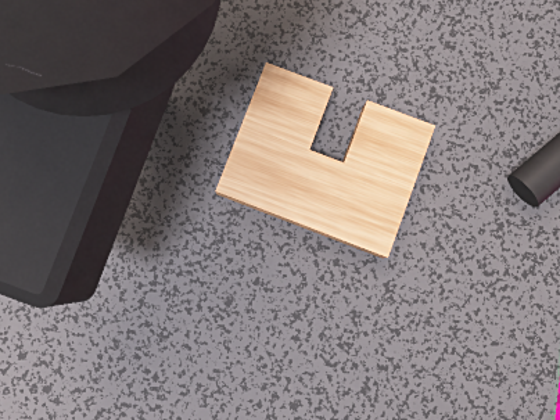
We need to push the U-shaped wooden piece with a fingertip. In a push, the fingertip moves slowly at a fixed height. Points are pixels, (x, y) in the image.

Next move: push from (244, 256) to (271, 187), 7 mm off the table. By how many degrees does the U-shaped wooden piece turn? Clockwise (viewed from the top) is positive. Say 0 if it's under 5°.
14
